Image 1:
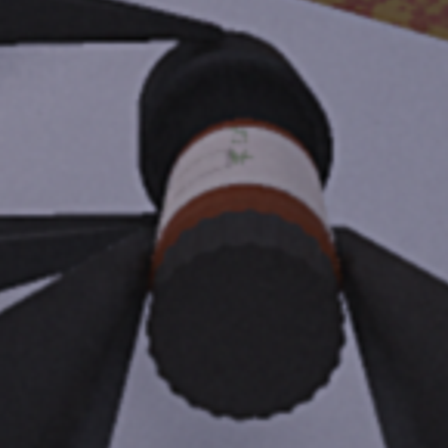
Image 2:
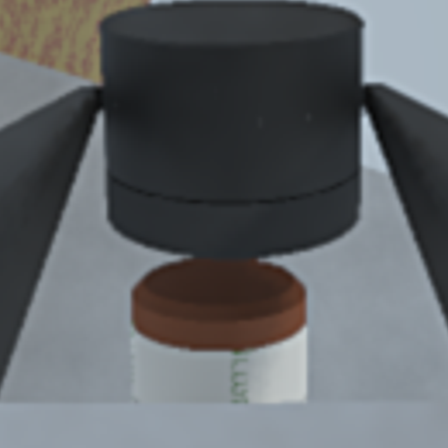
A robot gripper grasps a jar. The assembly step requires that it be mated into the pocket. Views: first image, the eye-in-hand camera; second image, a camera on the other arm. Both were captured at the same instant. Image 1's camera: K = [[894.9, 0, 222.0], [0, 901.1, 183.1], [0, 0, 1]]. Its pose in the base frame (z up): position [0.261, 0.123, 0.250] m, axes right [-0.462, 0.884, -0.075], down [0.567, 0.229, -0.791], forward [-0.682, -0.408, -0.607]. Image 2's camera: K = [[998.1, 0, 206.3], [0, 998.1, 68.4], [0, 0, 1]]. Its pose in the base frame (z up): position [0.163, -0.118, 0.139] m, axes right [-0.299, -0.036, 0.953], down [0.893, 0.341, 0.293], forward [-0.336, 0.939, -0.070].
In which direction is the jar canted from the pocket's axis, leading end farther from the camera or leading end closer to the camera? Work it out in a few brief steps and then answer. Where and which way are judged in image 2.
Leading end at [218, 278]
20 mm back along its center line: [219, 391]
If it were straight, that would be at [220, 384]
The difference has a component of 7.0 px closer to the camera
At about 3.09 px/mm, that's 7.0 / 3.09 = 2.3 mm
Its rear end leans asin(2.3 / 20) = 7° that way, so its leading end points farther from the camera
So: farther
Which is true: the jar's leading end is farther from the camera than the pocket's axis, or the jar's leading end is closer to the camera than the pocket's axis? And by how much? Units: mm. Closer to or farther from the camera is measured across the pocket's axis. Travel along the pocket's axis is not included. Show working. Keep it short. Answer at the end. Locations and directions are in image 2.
Image 2: leading end at [218, 278], pocket at [233, 207]
Image 1: leading end at [244, 189], pocket at [236, 156]
Let g be the gap along the axis, d the offset away from image 2's camera, and s the offset to the right in image 2
s ≈ -2.6 mm
In image 2 it looks 11.9 mm out along the axis: 0.93 g - 0.36 d = 11.9
In image 1 it looks -0.7 mm across the axis (right is positive): 0.94 d + 0.33 s = -0.7
Solving: g = 12.9 mm, d = 0.2 mm
So: 0.2 mm farther
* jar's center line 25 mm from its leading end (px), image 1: [244, 240]
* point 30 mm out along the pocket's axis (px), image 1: [254, 209]
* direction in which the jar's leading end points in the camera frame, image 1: [0.02, -0.35, 0.94]
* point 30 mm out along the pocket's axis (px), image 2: [234, 370]
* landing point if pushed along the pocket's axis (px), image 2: [217, 207]
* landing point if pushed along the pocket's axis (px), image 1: [237, 167]
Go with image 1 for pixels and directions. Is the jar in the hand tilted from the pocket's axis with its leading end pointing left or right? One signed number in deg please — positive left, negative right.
-6
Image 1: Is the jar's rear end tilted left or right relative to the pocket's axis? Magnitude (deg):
6° left
